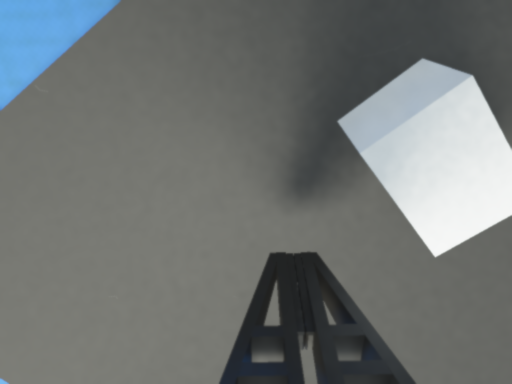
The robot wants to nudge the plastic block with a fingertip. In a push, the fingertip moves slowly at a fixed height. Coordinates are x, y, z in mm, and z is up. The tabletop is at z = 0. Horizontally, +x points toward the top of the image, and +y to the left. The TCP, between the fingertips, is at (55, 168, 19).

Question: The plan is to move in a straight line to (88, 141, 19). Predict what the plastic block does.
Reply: It slides, and turns clockwise by about 30° (seen from above).

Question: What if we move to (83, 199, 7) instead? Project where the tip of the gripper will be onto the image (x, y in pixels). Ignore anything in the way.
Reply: (182, 154)
